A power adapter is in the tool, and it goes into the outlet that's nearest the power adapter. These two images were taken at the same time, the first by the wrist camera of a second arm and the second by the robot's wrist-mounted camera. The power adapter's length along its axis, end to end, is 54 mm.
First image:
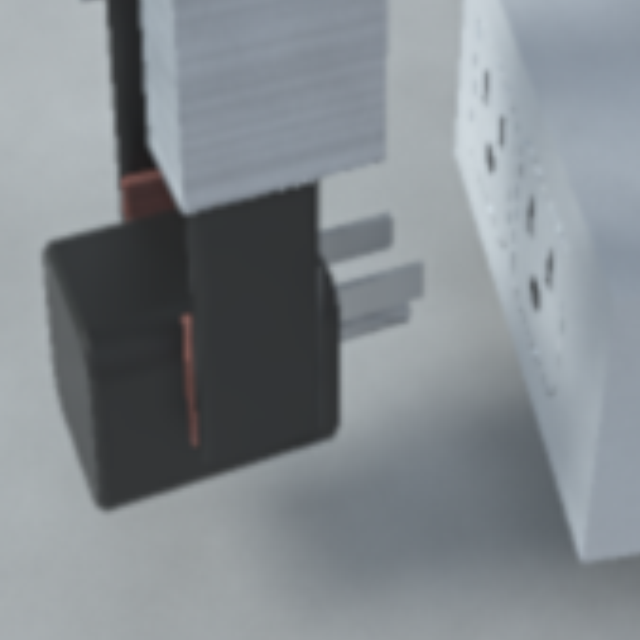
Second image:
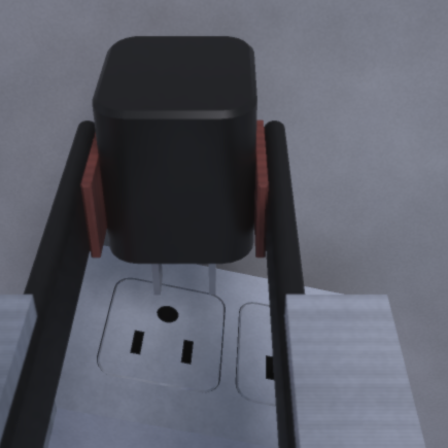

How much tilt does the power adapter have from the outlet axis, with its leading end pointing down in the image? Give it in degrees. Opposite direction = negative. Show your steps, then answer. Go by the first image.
Leading end at (407, 278)
50 mm back along its center line: (97, 368)
If it were straight, that would be at (87, 316)
The difference has a component of 52.9 px down in the image
At about 6.86 px/mm, that's 52.9 / 6.86 = 7.7 mm
Its rear end leans asin(7.7 / 50) = 9° that way, so its leading end points up in the image
Answer: -9
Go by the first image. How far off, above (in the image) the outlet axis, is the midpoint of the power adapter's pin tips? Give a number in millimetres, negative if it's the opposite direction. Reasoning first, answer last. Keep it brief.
Leading end at (407, 278), outlet at (537, 266)
Gap along the axis ≈ 21.3 mm
Pushed straight in, it lands at (535, 263)
Its miss has a component of 3.0 px up in the image
Scale that way ≈ 6.34 px/mm
Offset = 3.0 / 6.34 = 0.5 mm
Answer: 0.5
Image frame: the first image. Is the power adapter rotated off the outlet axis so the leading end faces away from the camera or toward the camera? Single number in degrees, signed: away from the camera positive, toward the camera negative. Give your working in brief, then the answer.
If it were straight, the power adapter would be seen about 81° from end-on
It's seen about 72° from end-on
Its rear end leans 81 - 72 = 9° toward the camera, so its leading end points away from the camera
Answer: 9
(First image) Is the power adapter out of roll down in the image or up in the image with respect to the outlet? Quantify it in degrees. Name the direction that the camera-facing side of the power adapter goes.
3 degrees up
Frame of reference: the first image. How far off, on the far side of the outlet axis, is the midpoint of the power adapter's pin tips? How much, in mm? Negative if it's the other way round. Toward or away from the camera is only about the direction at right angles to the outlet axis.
1.6
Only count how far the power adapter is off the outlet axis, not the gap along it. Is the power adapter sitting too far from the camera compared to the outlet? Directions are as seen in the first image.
Yes
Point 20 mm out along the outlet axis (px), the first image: (416, 280)
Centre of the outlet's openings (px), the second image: (165, 331)
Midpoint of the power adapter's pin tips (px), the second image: (186, 271)
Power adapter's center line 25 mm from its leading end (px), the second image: (182, 187)
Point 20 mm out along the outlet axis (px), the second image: (179, 275)
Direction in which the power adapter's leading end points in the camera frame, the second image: [0.00, 0.83, 0.56]
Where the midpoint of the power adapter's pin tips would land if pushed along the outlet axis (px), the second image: (170, 330)
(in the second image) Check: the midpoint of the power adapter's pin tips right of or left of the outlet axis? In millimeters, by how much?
1.4 mm right
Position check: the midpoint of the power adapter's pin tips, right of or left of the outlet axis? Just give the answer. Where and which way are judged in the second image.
Right
